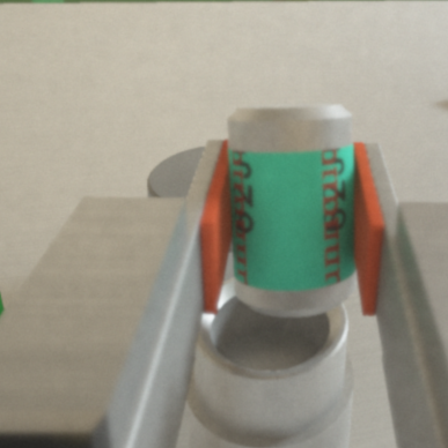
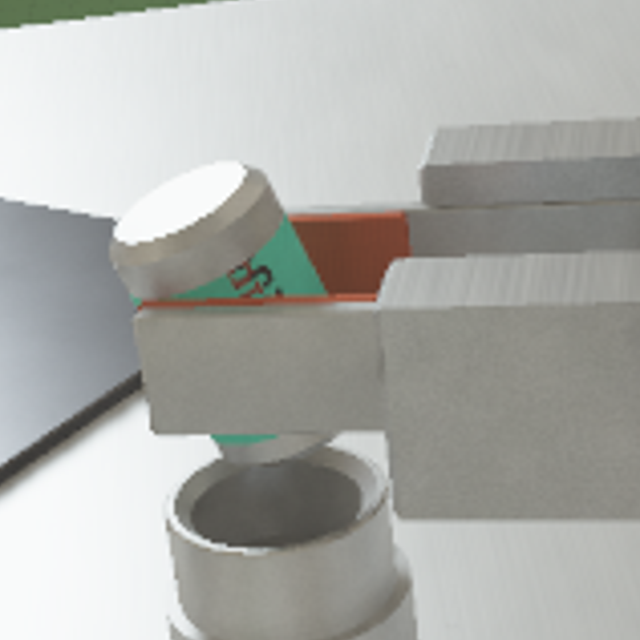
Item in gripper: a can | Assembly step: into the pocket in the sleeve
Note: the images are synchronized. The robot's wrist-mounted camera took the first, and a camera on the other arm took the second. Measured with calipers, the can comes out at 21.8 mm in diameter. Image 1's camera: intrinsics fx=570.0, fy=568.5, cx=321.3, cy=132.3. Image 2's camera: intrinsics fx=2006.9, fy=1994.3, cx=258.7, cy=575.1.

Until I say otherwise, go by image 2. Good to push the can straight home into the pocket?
Not yet. Swing the can's upper end 19° right, pivoting on its leading end. Shift the can 4.4 mm left and 3.8 mm toward the camera. Then guide it straight in.
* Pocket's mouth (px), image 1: [270, 316]
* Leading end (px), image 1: [296, 297]
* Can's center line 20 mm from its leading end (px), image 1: [292, 188]
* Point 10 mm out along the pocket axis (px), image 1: [270, 274]
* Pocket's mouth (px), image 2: [274, 493]
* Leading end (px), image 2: [299, 425]
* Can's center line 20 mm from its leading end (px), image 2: [232, 300]
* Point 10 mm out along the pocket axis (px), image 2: [265, 427]
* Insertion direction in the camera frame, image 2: [0.12, 0.83, 0.54]
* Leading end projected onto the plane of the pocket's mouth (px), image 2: [306, 475]
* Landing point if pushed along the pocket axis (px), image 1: [295, 329]
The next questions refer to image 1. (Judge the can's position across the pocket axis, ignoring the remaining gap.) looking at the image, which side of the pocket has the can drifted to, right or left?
right
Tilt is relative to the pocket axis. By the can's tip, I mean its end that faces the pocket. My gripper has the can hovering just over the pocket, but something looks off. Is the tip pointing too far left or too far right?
Too far right.
